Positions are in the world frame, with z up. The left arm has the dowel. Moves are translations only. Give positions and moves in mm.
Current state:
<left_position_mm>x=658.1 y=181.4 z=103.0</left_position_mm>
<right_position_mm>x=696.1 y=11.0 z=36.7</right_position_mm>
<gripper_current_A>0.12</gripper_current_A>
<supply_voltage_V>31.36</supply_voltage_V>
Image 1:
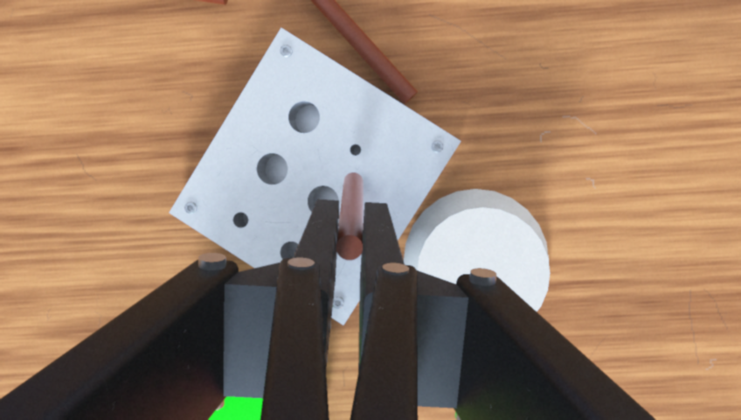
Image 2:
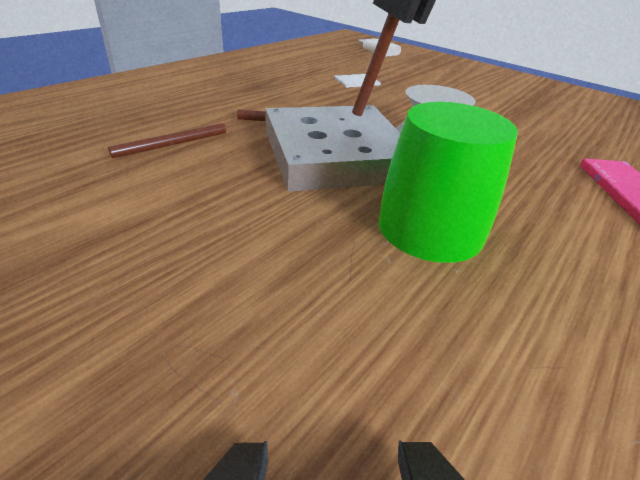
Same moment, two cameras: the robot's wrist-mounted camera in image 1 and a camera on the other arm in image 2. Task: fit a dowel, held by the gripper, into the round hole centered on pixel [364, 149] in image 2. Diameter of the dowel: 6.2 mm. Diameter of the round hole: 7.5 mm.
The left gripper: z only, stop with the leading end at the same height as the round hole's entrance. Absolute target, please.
x=658.1 y=181.4 z=96.2

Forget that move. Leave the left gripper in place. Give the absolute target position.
x=658.1 y=181.4 z=103.0
